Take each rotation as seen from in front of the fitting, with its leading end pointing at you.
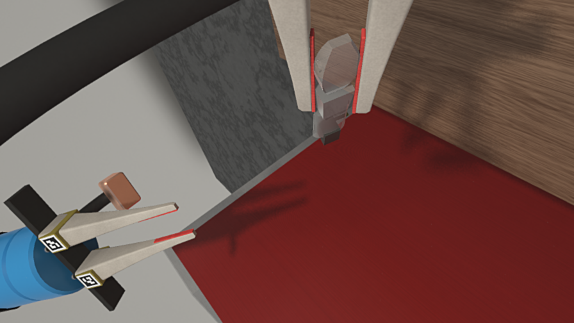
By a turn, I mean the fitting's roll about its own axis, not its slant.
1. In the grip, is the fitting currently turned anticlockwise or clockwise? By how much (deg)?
clockwise, 29 degrees
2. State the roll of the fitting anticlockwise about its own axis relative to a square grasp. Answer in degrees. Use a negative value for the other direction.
-29
